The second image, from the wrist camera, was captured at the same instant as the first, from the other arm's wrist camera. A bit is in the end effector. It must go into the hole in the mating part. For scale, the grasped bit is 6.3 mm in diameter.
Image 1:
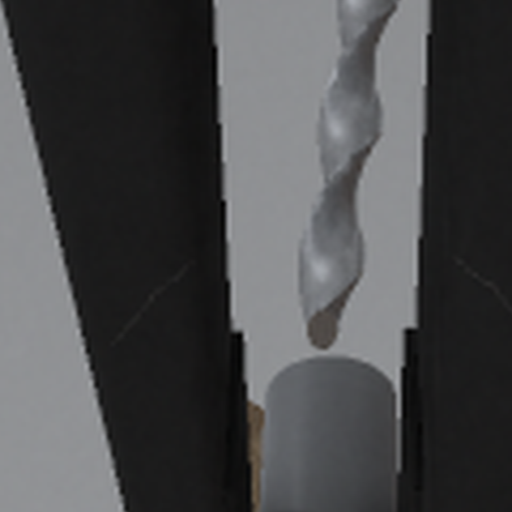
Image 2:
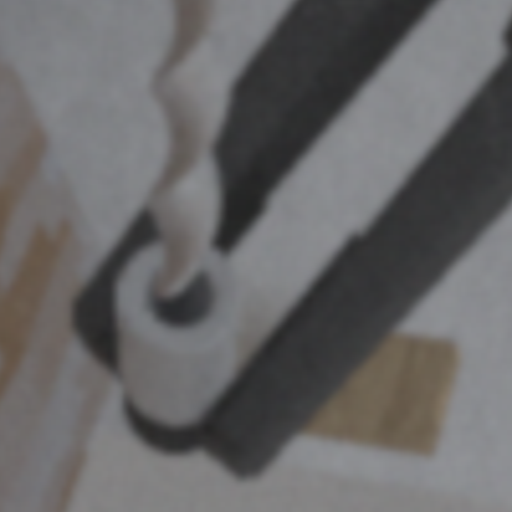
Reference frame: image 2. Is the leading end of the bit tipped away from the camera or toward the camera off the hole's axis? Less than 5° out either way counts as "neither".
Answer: toward
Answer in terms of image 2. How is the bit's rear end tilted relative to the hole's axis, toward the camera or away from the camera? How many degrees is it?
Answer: away, 10.2°
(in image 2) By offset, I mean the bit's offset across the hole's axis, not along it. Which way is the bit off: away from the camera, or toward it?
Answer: toward
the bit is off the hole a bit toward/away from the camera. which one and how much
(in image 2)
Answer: toward, 2 mm
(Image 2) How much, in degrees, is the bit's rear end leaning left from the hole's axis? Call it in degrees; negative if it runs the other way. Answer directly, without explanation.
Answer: -1.2
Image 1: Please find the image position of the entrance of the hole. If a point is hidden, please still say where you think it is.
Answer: (330, 398)
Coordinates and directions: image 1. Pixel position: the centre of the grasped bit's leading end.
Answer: (322, 330)
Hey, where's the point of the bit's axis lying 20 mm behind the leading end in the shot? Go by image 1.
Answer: (347, 153)
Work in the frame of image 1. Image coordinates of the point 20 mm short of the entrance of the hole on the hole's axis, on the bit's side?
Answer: (335, 234)
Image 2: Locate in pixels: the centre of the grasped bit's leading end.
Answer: (178, 271)
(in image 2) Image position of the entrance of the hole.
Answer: (178, 293)
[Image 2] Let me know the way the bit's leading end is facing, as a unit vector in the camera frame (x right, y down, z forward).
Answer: [0.00, 0.65, 0.76]
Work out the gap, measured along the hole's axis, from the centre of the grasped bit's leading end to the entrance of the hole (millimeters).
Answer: 9 mm
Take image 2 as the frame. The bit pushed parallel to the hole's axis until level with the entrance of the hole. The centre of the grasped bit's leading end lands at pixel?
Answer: (177, 309)
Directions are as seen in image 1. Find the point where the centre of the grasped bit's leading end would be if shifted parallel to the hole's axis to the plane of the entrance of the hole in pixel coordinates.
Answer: (320, 408)
